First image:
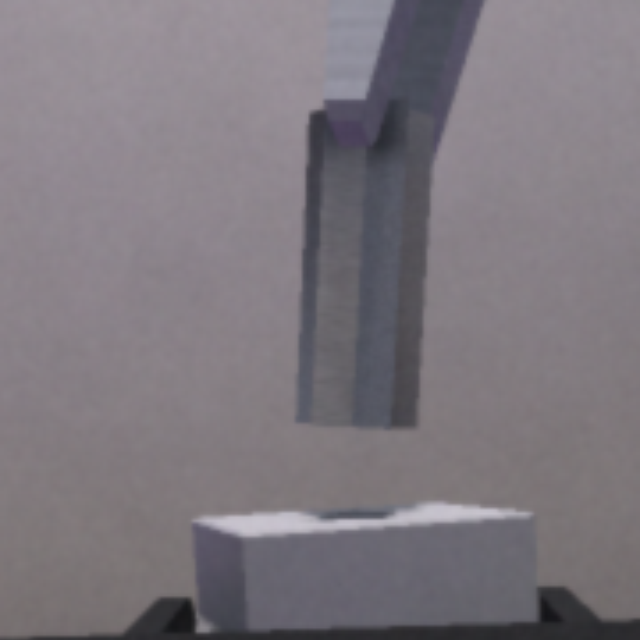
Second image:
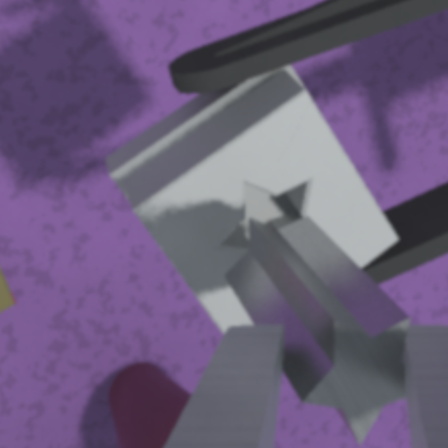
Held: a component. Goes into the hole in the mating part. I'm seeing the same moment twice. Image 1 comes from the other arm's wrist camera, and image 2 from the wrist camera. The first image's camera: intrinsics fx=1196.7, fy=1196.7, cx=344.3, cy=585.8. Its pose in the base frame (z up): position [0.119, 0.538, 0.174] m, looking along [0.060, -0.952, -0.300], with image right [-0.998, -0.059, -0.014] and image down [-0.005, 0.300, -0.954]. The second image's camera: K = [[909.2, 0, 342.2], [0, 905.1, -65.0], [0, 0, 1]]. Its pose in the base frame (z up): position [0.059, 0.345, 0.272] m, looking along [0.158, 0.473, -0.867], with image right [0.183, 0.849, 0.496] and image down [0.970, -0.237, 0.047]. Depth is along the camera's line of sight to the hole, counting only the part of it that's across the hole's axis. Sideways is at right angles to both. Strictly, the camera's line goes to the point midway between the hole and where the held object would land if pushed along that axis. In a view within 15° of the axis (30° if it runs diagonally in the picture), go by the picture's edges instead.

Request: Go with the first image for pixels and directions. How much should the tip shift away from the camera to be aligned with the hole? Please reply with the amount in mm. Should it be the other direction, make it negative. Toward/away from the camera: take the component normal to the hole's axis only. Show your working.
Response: The first image: tip at (354, 426), hole at (350, 515)
The second image: tip at (274, 258), hole at (274, 226)
Let g be the gap along the axis, d the offset away from the first image's camera, and s the offset to the right in the first image
s ≈ 1.0 mm
In the first image it looks 11.1 mm out along the axis: 1.0 g + 0.06 d = 11.1
In the second image it looks -2.5 mm across the axis (right is positive): -0.96 d + 0.26 s = -2.5
Solving: g = 10.9 mm, d = 2.9 mm
Answer: -2.9
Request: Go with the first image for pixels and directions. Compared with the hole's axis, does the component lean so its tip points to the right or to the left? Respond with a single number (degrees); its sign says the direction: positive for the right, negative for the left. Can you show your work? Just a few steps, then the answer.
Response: Tip at (354, 426)
30 mm back along its center line: (367, 175)
If it were straight, that would be at (342, 177)
The difference has a component of 25.0 px to the right
At about 8.28 px/mm, that's 25.0 / 8.28 = 3.0 mm
Its rear end leans asin(3.0 / 30) = 6° that way, so its tip points to the left
Answer: -6
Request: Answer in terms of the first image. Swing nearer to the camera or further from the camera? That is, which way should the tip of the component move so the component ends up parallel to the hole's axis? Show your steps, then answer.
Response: If it were straight, the component would be seen about 91° from end-on
It's seen about 88° from end-on
Its rear end leans 91 - 88 = 3° nearer to the camera, so its tip points further from the camera
Answer: nearer
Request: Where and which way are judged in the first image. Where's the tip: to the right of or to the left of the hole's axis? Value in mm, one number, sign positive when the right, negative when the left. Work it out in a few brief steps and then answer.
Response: Tip at (354, 426), hole at (350, 515)
Gap along the axis ≈ 10.9 mm
Pushed straight in, it lands at (359, 513)
Its miss has a component of 8.3 px to the right
Scale that way ≈ 8.05 px/mm
Offset = 8.3 / 8.05 = 1.0 mm
Answer: 1.0
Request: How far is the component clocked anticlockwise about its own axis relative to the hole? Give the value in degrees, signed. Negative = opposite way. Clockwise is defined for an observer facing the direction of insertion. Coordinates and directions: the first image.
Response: -3
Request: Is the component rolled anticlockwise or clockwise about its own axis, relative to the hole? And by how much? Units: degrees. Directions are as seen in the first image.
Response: clockwise, 3°
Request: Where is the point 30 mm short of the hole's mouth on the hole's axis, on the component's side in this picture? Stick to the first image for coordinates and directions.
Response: (338, 266)
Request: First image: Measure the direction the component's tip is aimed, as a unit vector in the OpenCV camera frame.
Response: [-0.05, 0.99, 0.16]
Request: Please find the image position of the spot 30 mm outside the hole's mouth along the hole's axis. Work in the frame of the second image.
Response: (334, 322)
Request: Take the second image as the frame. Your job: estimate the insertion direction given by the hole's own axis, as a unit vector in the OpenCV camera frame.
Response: [-0.34, -0.14, 0.93]
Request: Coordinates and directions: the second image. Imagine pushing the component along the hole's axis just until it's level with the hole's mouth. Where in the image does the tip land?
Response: (256, 227)
